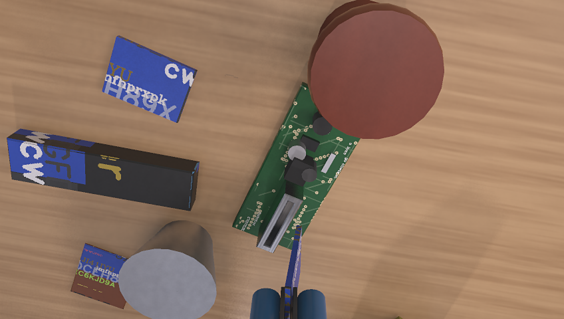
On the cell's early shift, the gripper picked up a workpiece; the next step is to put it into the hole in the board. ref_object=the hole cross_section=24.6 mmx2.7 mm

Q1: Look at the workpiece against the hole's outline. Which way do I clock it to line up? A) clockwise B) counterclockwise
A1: A
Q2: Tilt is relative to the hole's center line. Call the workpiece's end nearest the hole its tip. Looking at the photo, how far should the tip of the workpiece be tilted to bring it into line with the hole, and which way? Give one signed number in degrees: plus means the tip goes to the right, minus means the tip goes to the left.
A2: -5°
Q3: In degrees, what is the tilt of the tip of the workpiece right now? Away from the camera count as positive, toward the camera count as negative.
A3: -3°
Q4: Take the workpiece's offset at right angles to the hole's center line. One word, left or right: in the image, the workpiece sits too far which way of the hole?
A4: right
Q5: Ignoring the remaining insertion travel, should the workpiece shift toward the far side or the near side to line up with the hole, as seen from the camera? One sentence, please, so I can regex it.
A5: It should shift toward the near side.
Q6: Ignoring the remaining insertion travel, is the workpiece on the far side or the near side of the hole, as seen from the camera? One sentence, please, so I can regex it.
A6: It is on the far side.
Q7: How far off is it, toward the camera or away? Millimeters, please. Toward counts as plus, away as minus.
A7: -3 mm
